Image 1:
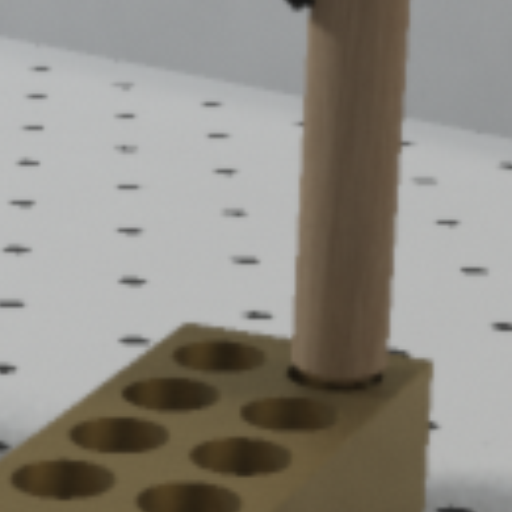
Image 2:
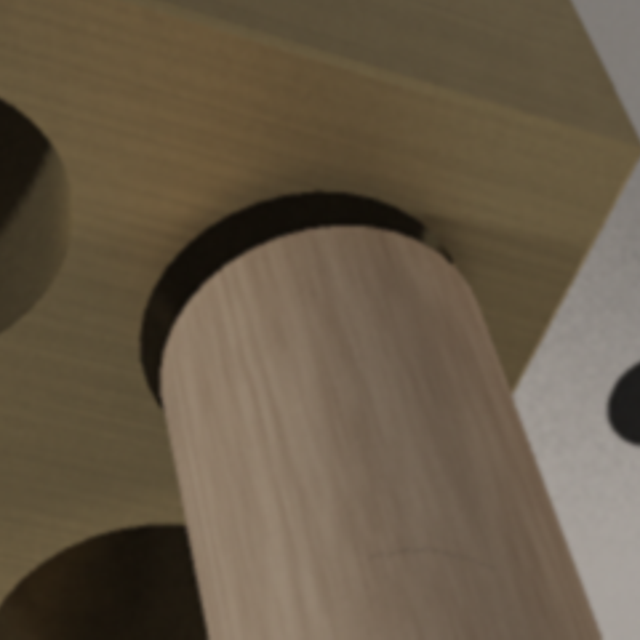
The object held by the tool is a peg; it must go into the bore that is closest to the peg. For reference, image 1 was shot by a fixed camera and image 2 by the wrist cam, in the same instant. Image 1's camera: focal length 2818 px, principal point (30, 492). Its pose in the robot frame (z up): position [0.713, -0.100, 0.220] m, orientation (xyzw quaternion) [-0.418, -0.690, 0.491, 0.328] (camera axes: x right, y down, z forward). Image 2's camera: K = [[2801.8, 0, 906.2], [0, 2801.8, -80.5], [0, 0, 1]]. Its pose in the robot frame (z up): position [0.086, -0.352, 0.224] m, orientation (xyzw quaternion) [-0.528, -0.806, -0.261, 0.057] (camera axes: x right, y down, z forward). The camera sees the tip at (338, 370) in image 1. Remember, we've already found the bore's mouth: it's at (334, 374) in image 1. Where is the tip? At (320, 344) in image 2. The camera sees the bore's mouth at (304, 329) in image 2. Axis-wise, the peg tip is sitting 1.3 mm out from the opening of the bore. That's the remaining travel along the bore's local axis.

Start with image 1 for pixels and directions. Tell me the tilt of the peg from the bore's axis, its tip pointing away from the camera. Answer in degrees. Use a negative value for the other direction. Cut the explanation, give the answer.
0

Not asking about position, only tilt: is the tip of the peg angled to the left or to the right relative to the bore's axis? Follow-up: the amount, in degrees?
1° left

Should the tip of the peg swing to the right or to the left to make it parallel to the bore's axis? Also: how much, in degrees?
1° right

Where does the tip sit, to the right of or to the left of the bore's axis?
right

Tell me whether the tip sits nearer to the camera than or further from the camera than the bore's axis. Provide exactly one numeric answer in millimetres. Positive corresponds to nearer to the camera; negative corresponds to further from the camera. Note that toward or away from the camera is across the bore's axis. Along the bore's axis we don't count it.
0
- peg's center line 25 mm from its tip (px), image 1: (345, 257)
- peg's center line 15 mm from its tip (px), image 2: (361, 488)
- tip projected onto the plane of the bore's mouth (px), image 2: (317, 333)
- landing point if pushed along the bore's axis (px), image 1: (338, 375)

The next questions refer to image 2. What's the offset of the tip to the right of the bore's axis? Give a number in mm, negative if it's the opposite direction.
1

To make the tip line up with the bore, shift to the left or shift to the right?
left
